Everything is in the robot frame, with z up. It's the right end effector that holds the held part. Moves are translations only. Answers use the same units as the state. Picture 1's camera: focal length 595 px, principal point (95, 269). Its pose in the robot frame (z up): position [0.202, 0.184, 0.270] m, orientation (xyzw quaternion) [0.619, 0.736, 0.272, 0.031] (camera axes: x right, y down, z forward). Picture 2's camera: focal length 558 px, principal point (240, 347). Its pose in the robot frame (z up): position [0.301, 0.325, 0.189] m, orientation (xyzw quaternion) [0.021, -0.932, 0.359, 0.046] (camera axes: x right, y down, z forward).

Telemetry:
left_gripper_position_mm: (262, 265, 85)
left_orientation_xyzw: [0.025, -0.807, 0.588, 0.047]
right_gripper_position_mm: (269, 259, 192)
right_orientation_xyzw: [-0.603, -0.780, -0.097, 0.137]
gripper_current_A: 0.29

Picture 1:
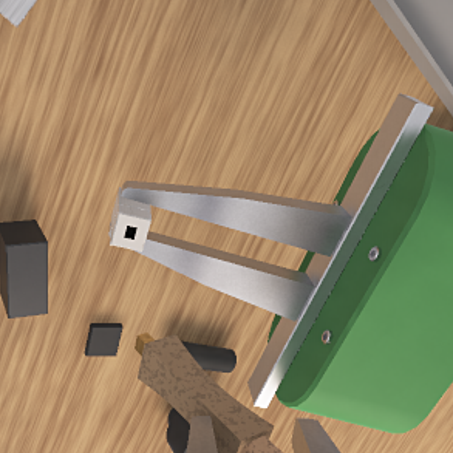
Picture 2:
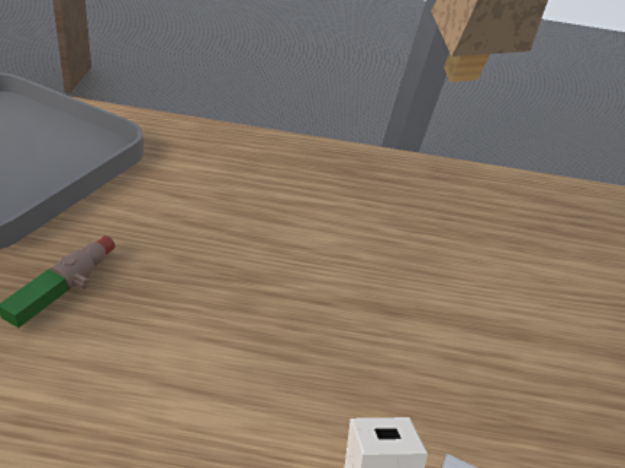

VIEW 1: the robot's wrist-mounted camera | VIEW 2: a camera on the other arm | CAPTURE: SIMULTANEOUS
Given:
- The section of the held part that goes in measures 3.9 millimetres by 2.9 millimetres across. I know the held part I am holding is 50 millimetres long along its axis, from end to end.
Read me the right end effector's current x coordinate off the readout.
269
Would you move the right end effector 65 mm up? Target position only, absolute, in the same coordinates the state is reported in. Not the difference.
(269, 259, 257)
